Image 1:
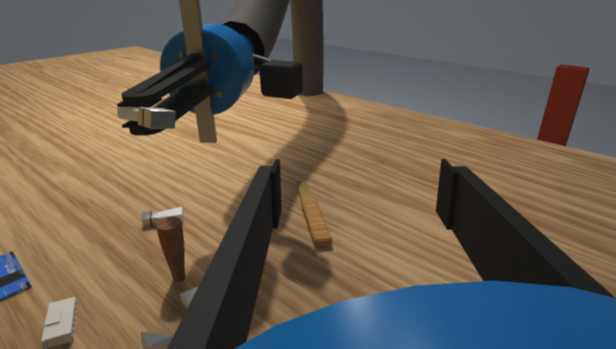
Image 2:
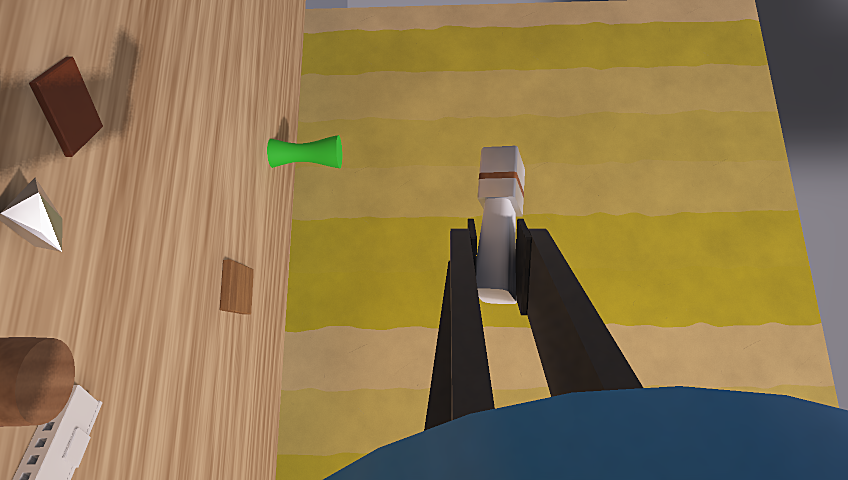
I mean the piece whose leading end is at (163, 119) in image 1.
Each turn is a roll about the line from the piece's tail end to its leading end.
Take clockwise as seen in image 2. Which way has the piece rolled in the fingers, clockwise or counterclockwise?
counterclockwise

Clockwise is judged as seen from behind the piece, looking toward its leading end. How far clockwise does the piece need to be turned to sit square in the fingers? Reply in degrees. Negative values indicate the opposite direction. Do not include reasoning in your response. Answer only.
16

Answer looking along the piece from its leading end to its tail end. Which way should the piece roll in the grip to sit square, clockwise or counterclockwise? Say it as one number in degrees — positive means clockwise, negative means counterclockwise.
-16
